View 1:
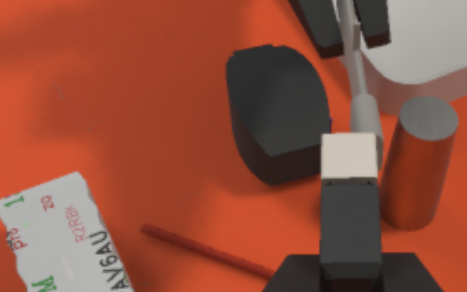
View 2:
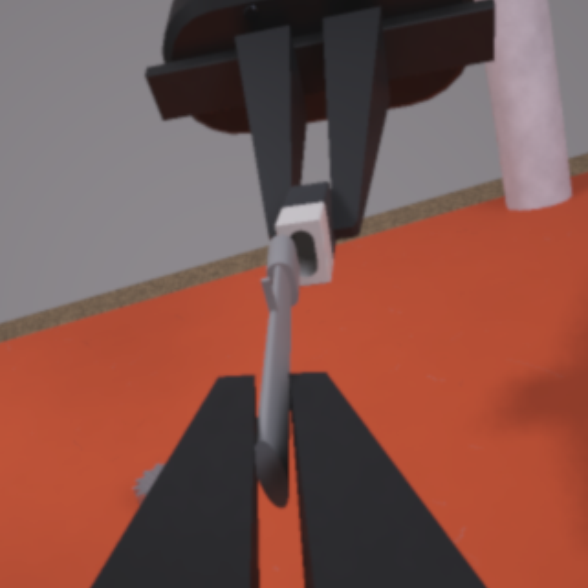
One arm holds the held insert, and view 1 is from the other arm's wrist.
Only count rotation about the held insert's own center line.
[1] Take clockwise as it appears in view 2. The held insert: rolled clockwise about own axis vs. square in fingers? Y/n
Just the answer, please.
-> No
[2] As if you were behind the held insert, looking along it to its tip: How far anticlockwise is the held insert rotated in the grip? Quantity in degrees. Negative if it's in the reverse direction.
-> 11
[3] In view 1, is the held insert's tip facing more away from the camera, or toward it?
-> Toward
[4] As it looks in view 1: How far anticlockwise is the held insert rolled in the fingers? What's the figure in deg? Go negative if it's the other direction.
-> -11
